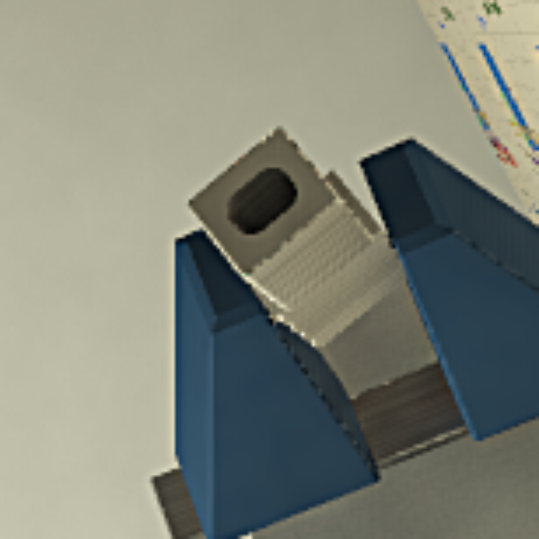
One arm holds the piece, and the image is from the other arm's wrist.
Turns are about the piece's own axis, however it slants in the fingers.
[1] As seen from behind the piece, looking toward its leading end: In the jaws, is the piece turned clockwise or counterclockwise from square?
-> Clockwise
